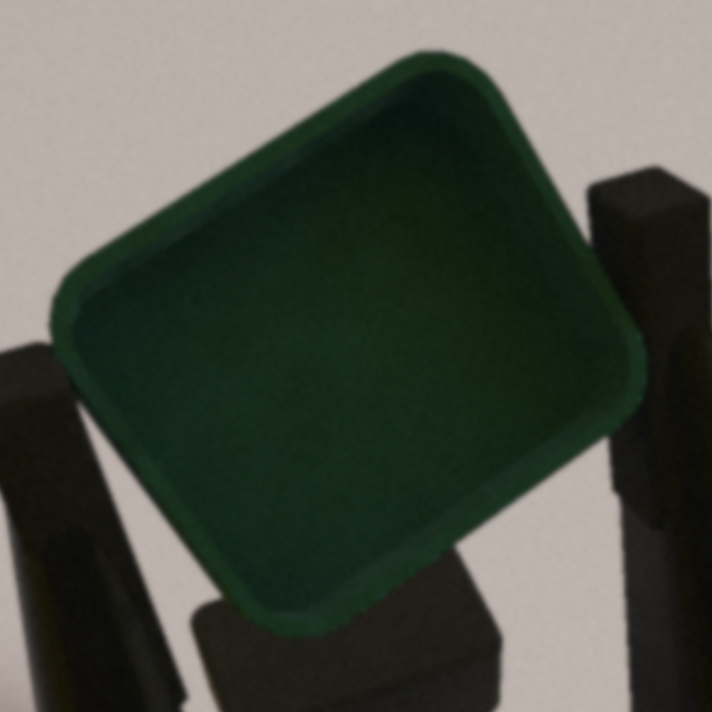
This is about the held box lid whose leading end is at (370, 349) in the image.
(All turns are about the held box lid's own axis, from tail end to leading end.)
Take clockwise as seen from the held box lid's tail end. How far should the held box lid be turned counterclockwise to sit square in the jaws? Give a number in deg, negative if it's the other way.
+16
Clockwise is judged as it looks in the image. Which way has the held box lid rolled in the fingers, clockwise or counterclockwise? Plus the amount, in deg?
counterclockwise, 16°
